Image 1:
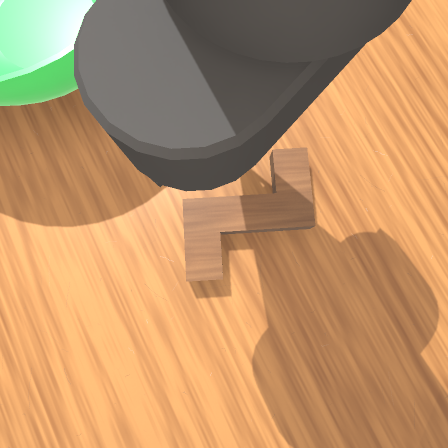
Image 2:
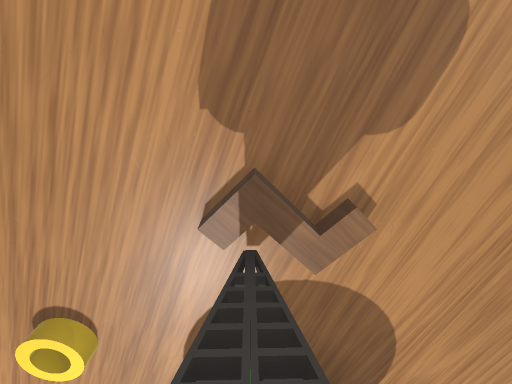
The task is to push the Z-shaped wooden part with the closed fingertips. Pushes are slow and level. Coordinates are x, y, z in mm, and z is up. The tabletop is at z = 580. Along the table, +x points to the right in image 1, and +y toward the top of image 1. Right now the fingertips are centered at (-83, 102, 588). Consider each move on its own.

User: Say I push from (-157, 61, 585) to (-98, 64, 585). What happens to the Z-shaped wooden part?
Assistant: It slides along with almost no turn.

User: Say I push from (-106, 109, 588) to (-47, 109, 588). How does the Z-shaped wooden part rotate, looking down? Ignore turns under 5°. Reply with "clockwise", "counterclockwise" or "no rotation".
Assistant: clockwise

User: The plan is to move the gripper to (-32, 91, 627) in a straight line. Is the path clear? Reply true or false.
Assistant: true

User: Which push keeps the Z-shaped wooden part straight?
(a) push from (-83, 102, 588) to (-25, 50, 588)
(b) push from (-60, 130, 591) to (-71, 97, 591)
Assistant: (b)

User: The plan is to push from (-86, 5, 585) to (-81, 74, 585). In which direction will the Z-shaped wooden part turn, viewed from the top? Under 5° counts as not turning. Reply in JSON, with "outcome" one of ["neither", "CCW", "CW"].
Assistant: {"outcome": "neither"}

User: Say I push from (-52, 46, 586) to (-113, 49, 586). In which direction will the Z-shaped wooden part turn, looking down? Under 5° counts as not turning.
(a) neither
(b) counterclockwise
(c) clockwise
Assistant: c

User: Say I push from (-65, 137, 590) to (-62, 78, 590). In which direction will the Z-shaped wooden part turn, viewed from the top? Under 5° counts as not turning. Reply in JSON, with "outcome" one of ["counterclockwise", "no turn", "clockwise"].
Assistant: {"outcome": "clockwise"}

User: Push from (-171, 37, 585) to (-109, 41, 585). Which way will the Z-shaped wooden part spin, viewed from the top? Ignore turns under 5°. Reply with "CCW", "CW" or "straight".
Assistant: CCW

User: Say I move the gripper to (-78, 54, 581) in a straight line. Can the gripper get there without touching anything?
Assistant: No.
